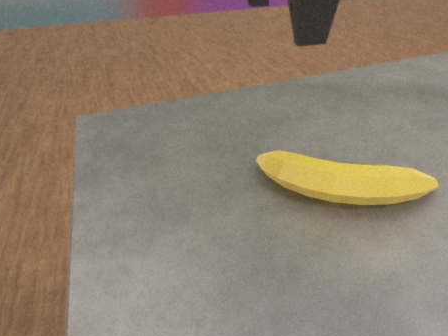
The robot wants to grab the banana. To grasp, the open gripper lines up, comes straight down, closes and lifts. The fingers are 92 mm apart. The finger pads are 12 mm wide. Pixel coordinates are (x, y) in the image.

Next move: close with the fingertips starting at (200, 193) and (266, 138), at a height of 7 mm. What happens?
The fingers miss it, and close on air.
